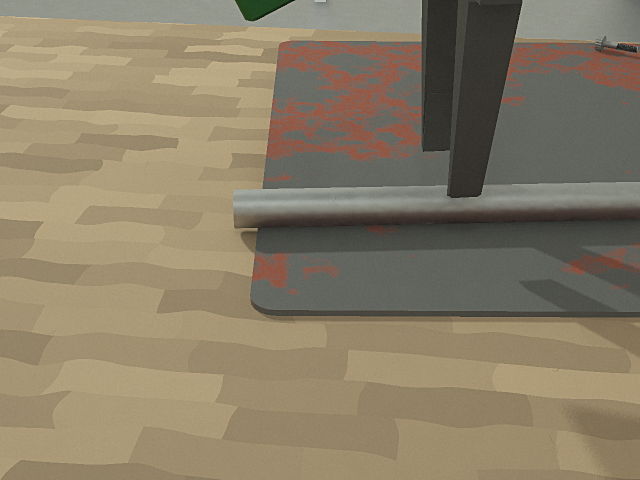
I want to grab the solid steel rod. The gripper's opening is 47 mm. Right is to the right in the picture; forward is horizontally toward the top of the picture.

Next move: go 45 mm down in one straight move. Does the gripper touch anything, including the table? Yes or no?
Yes
